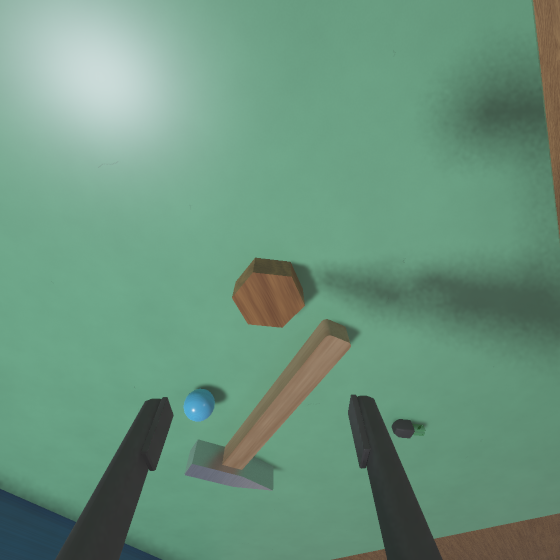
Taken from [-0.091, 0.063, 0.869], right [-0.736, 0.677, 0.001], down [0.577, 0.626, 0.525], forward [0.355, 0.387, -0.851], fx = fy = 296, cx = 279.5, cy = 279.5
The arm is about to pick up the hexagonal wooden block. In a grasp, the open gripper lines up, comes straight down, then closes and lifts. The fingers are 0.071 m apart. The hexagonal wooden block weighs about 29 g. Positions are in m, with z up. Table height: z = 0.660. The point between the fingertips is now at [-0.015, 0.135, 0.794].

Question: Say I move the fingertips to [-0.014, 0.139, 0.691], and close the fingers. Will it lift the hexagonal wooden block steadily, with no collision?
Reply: No
